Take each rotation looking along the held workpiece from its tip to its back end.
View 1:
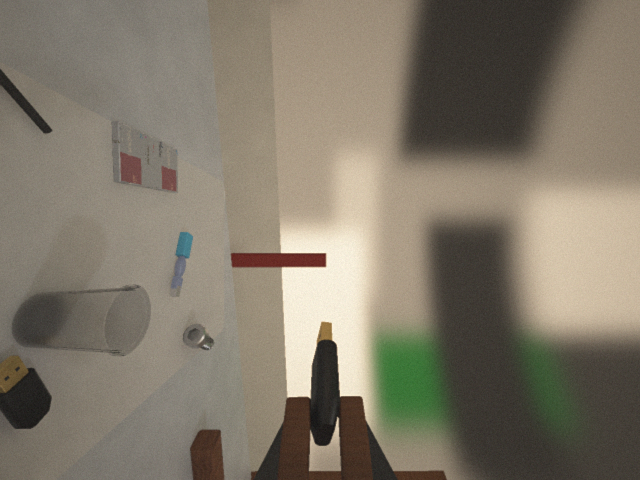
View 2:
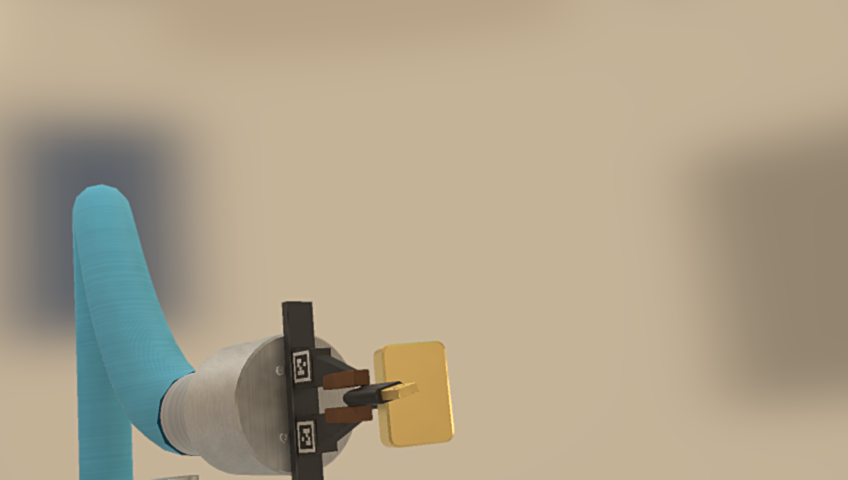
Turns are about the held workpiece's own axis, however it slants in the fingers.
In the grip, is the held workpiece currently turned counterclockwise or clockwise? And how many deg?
11° counterclockwise
